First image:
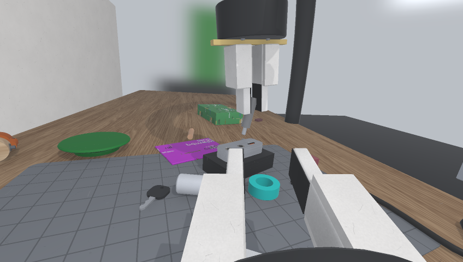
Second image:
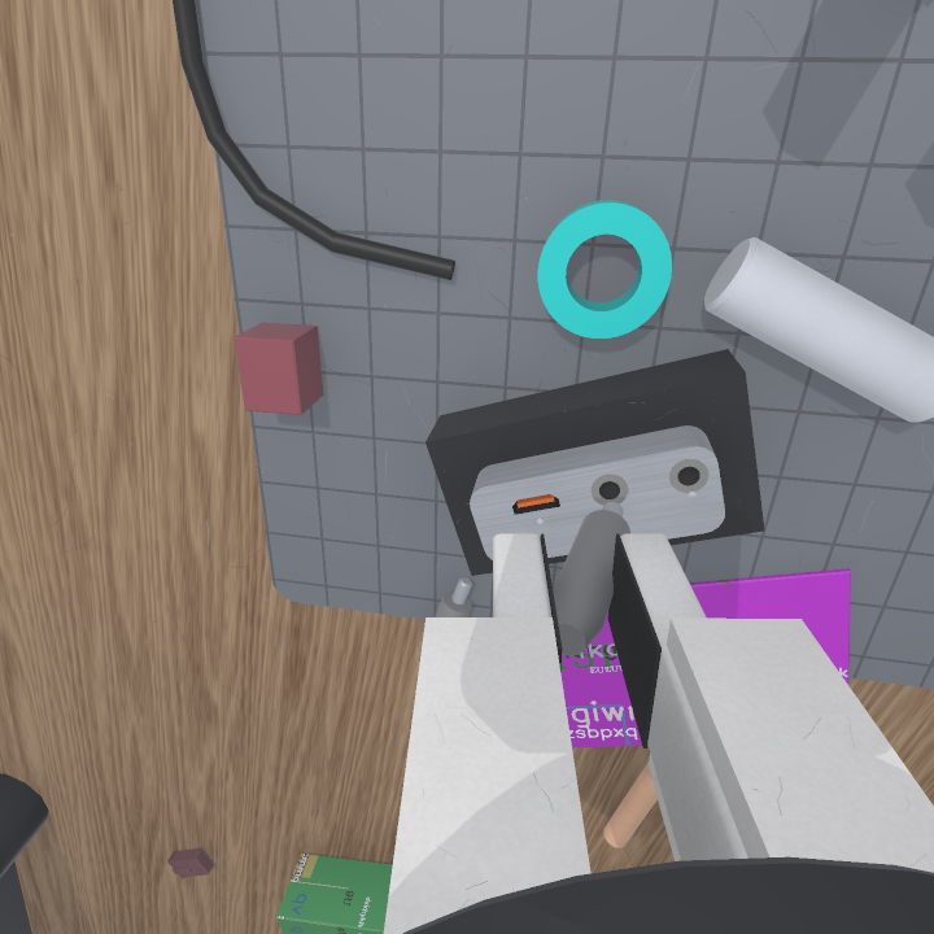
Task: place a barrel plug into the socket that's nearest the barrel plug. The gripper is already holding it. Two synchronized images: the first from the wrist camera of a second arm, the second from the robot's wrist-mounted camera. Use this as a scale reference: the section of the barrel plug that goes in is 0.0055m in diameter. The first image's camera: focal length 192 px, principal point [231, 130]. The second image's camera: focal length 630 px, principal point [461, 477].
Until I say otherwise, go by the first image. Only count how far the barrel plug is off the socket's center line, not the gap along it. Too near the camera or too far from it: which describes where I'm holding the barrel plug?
Too near the camera.
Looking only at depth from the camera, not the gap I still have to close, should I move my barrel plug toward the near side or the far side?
Toward the far side.
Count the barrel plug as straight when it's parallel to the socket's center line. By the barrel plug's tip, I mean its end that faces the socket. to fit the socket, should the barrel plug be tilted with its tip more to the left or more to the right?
right
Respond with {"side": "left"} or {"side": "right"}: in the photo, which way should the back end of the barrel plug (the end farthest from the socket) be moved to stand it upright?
{"side": "left"}
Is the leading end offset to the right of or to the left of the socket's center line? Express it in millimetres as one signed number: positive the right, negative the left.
2
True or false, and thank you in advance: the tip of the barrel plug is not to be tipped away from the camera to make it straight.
False
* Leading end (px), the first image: [243, 134]
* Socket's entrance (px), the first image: [240, 146]
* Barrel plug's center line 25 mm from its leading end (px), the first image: [248, 117]
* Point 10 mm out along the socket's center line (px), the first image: [241, 139]
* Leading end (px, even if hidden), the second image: [613, 509]
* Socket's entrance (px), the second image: [609, 490]
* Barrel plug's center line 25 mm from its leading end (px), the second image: [594, 562]
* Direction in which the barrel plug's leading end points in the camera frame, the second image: [0.37, -0.44, 0.81]
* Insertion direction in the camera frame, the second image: [0.17, -0.45, 0.88]
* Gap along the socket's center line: 18 mm
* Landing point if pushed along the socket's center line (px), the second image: [610, 478]
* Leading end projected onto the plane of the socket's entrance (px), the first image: [242, 147]
